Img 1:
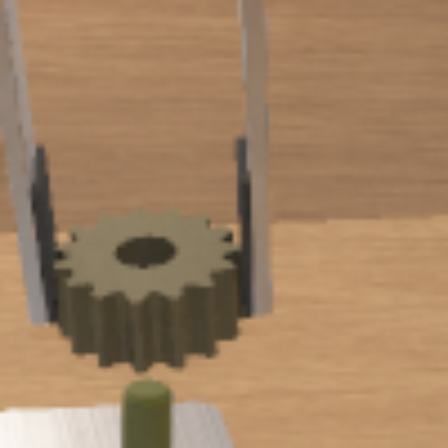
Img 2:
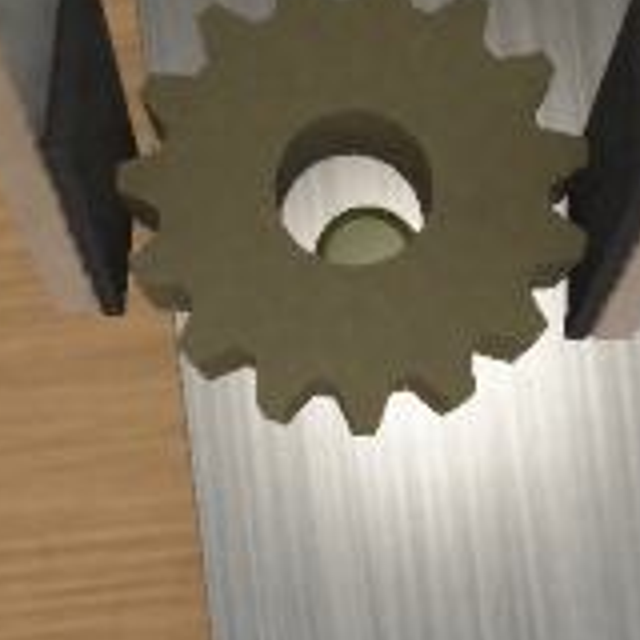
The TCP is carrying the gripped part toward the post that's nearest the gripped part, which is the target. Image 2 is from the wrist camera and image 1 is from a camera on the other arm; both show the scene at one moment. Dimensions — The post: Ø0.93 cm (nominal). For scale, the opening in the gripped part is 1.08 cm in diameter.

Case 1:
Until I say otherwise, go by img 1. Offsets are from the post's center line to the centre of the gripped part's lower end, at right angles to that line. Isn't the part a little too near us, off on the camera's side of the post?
Yes
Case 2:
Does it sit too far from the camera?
No.
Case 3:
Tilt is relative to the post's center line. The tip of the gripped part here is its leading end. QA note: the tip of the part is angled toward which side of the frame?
Right
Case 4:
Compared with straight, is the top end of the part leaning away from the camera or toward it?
Toward
